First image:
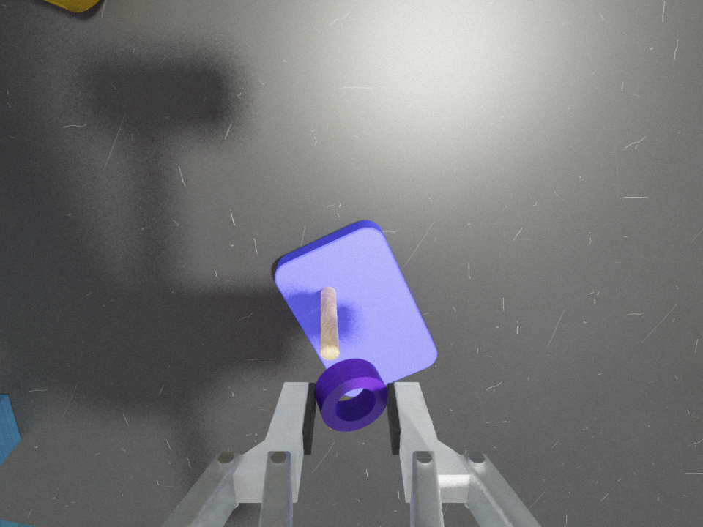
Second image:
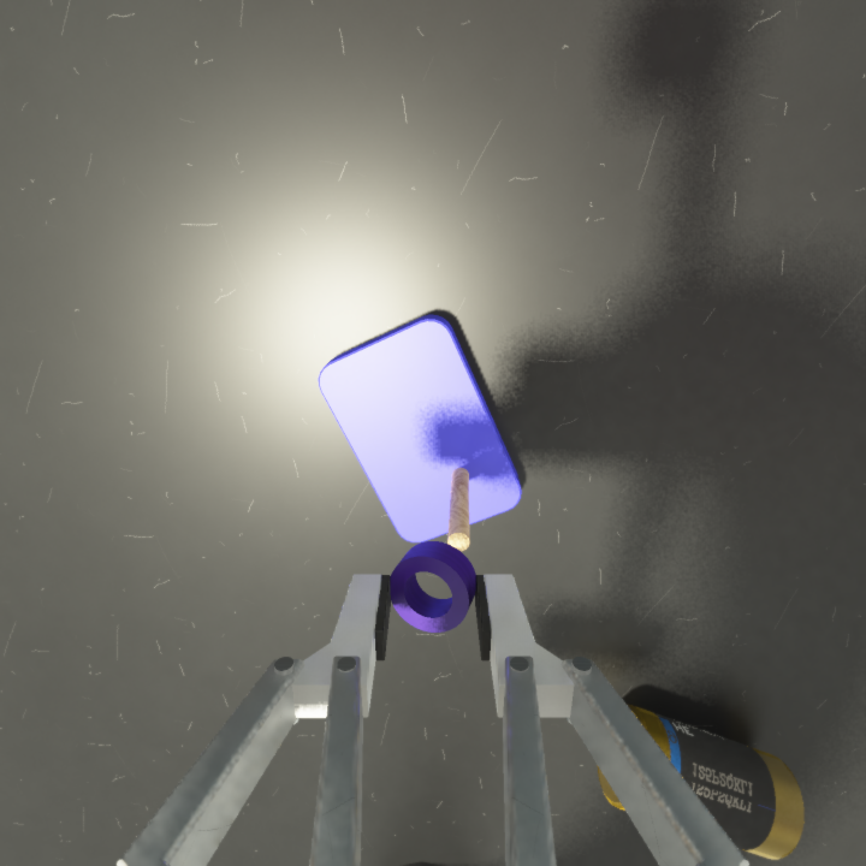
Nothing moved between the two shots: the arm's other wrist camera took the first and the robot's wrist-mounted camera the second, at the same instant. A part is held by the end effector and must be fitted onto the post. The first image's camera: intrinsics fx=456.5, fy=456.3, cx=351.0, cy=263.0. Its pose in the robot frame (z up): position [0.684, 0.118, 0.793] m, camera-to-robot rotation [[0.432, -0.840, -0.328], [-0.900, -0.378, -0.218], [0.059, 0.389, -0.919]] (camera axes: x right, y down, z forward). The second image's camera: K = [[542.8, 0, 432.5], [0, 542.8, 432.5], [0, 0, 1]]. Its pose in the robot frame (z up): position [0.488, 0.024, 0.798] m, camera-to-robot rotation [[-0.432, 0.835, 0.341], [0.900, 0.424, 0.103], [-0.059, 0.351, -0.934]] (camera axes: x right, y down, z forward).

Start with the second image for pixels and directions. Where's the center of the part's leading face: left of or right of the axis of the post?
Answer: Left

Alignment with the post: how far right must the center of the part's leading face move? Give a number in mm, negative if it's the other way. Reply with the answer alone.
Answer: 6.1

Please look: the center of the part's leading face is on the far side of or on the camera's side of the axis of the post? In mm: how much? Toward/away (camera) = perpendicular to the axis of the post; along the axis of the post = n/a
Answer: 0.0 mm

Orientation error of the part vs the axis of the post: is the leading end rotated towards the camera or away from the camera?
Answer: Away

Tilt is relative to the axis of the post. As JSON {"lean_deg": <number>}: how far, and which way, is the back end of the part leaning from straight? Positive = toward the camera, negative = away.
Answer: {"lean_deg": 5}

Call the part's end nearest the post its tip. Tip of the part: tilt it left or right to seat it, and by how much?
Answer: Left by 15°

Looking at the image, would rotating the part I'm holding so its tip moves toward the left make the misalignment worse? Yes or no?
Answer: No

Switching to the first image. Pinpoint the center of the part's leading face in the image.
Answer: (346,384)

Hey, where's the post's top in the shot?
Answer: (329,352)

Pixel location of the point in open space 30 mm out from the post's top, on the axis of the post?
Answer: (331,399)

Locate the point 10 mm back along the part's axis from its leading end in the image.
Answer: (355,403)

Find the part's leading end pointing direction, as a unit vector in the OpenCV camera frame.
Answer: [-0.31, -0.45, 0.84]

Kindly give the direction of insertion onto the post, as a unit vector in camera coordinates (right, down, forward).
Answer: [-0.06, -0.39, 0.92]

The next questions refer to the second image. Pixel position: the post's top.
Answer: (458,542)

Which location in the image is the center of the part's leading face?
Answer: (438,577)

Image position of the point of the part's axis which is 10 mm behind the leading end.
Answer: (428,593)

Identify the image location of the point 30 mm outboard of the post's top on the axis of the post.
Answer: (457,594)

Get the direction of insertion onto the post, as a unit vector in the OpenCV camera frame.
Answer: [0.06, -0.35, 0.93]

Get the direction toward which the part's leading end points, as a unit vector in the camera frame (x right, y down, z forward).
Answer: [0.31, -0.25, 0.92]

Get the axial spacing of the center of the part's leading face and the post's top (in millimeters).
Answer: 21.7

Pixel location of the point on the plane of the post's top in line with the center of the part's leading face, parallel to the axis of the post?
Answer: (441,541)

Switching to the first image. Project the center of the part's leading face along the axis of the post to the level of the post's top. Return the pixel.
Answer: (344,352)
